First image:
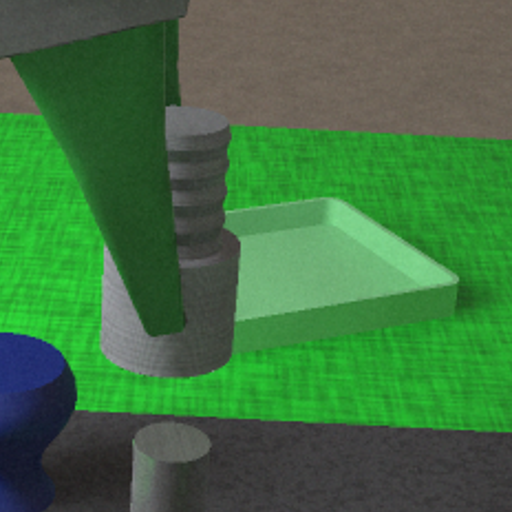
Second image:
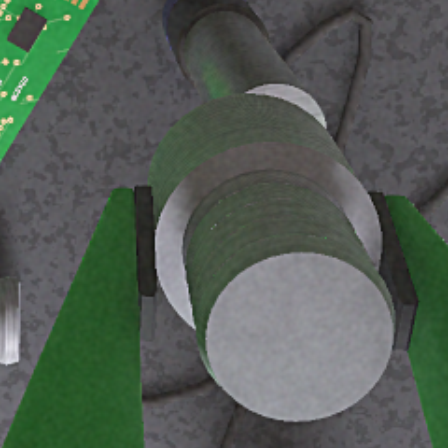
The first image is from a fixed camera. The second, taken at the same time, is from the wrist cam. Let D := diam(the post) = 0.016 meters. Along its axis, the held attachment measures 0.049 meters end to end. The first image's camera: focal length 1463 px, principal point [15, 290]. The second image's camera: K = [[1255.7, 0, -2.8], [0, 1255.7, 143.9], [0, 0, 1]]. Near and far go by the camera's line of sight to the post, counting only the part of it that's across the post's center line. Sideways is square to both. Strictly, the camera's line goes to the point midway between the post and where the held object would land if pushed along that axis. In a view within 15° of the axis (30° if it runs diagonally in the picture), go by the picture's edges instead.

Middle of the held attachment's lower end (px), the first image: [166, 348]
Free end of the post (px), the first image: [172, 441]
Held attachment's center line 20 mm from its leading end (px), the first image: [171, 259]
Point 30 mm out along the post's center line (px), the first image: [180, 313]
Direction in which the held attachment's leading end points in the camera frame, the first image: [-0.01, 0.91, 0.41]
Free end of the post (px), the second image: [273, 134]
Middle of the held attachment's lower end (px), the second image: [245, 187]
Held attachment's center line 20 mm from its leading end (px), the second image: [262, 237]
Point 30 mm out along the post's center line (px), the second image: [310, 196]
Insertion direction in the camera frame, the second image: [0.05, -0.28, 0.96]
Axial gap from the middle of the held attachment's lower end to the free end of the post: 18.3 mm
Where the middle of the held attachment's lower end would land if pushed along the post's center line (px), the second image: [228, 150]
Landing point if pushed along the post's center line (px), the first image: [161, 424]
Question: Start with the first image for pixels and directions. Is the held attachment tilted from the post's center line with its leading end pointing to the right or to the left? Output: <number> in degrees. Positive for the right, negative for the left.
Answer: 0
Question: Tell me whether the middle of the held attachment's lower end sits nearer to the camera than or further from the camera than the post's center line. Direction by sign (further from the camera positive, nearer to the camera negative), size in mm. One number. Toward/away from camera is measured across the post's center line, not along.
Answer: 6.8
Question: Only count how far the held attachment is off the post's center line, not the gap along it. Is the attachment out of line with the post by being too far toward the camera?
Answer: No
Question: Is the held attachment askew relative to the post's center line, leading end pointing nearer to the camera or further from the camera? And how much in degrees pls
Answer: 2° nearer
